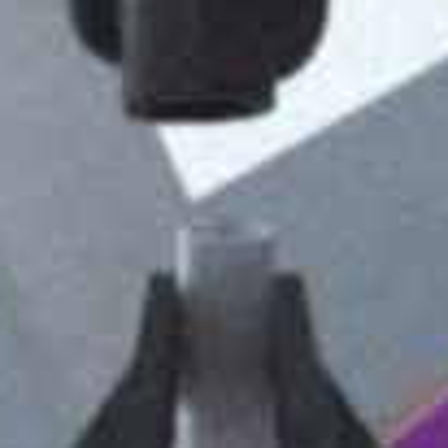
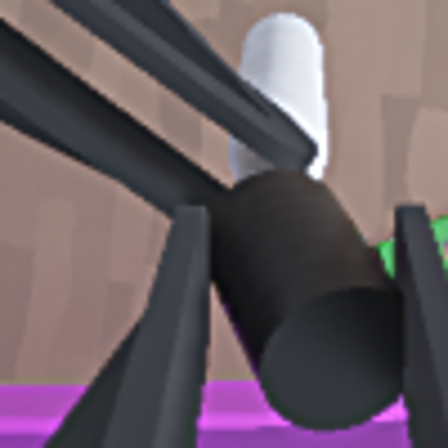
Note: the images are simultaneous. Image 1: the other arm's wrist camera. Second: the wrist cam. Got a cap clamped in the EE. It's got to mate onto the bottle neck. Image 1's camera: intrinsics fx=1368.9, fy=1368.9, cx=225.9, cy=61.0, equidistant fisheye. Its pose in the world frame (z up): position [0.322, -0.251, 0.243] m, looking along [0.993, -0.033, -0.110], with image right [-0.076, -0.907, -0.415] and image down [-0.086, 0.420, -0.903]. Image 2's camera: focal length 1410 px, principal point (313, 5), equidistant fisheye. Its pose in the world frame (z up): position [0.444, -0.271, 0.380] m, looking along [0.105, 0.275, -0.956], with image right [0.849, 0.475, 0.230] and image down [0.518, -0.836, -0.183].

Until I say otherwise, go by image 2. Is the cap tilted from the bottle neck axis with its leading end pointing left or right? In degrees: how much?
17° left

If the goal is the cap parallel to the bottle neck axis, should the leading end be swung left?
no

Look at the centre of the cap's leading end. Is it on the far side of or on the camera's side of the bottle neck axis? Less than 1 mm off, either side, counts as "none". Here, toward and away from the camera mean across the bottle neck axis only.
camera's side

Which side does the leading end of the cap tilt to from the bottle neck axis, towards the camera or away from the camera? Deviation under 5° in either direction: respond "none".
towards

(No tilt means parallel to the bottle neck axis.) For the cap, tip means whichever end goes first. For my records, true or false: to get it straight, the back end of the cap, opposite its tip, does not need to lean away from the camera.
True

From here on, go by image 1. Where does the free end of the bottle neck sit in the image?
(226, 230)

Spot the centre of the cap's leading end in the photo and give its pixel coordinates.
(200, 111)

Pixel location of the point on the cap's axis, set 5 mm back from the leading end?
(198, 66)

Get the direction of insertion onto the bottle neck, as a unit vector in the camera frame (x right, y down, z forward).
[0.00, 1.00, 0.09]

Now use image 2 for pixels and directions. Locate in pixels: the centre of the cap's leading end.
(271, 235)

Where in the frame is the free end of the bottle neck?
(273, 224)

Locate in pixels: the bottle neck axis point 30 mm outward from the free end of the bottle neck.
(268, 320)

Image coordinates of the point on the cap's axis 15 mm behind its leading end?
(310, 303)

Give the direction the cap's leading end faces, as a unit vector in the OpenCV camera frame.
[-0.29, -0.33, 0.90]

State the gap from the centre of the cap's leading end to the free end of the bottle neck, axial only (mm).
13.6

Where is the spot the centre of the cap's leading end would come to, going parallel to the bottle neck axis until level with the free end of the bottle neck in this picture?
(273, 197)

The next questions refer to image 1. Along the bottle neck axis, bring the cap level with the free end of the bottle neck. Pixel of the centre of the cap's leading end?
(200, 233)

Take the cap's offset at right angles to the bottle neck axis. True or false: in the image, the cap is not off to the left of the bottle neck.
False

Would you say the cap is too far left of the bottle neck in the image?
Yes
